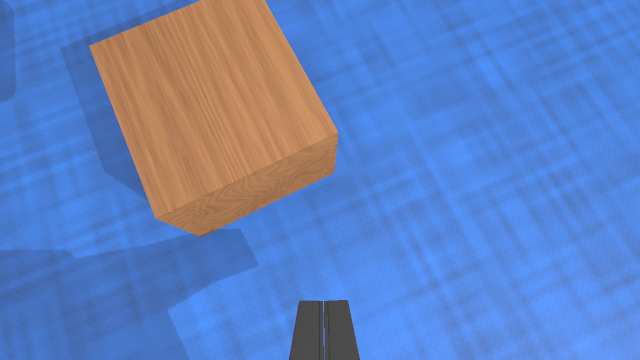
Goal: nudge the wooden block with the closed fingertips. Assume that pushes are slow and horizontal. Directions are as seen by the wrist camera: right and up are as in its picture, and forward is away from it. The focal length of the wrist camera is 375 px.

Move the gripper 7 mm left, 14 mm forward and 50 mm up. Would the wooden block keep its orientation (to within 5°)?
No.

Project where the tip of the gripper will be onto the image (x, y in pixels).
(299, 134)

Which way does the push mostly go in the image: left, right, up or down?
up

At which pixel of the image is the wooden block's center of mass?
(225, 116)

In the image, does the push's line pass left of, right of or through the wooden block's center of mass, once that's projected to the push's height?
Right of it
